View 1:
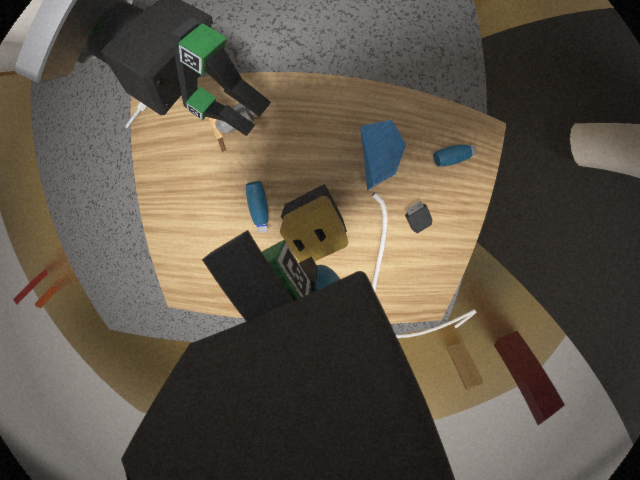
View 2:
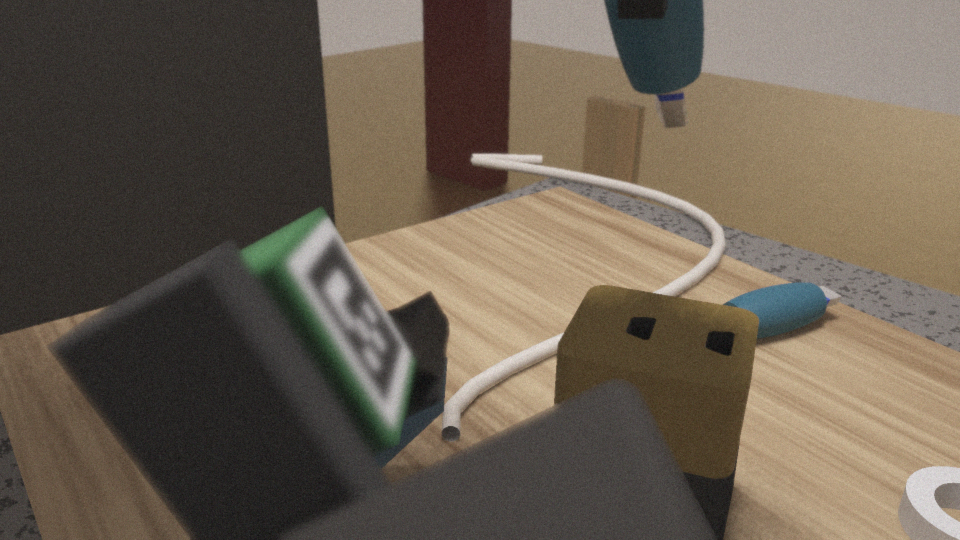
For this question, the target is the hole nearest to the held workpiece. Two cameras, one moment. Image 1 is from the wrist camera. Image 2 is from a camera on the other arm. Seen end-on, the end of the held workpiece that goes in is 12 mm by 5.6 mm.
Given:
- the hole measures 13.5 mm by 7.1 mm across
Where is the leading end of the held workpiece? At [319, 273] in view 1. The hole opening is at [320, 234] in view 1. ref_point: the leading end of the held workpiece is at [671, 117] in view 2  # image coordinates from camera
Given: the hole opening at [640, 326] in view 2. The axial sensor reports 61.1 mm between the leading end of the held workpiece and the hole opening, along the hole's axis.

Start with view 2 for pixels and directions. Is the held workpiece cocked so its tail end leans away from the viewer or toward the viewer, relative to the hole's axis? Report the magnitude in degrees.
toward, 18 deg
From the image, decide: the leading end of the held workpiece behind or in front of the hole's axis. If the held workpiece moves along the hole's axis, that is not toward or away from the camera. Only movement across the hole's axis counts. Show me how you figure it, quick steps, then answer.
View 2: tip at [671, 117], hole at [640, 326]
View 1: tip at [319, 273], hole at [320, 234]
Let g be the gap along the axis, d the offset away from view 2's camera, and s the offset to the right in view 2
s ≈ 1.6 mm
In view 2 it looks 52.0 mm out along the axis: 0.87 g + 0.49 d = 52.0
In view 1 it looks 25.5 mm out along the axis: 0.44 g + 0.77 d + 0.46 s = 25.5
Solving: g = 61.4 mm, d = -2.9 mm
=> in front
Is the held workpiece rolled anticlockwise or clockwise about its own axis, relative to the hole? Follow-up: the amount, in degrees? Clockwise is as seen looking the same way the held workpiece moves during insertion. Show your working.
Across its tip, its midline runs from [660, 120] to [682, 114]
Matched to the hole, that would run from [660, 118] to [682, 116]
So it's rolled about 22° anticlockwise
=> anticlockwise, 22 deg
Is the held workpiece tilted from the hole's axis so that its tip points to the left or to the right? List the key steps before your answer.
Tip at [671, 117]
20 mm back along its center line: [659, 42]
If it were straight, that would be at [681, 33]
The difference has a component of 20.1 px to the left
At about 4.41 px/mm, that's 20.1 / 4.41 = 4.6 mm
Its tail end leans asin(4.6 / 20) = 13° that way, so its tip points to the right
=> right
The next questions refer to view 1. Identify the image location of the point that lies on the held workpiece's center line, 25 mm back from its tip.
[321, 284]
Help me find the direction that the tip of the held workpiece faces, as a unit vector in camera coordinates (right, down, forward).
[-0.05, -0.09, 0.99]
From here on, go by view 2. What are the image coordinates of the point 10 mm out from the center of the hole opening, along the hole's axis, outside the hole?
[644, 295]
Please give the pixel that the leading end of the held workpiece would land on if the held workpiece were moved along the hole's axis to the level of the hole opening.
[645, 332]
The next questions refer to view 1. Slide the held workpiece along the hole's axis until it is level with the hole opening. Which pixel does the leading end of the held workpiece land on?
[317, 233]
